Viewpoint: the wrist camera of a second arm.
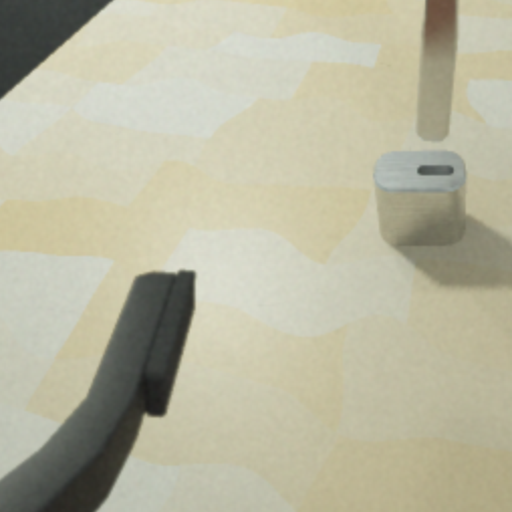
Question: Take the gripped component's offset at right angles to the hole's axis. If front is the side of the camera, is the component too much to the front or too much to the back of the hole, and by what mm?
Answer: Too much to the back, 2 mm.

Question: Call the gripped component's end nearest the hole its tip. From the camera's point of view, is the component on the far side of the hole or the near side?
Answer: The far side

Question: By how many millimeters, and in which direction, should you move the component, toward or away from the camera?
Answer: 2 mm toward the camera

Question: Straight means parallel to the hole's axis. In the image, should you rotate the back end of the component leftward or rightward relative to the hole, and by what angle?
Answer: Leftward, 4°

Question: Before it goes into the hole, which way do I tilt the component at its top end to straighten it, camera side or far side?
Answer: Camera side
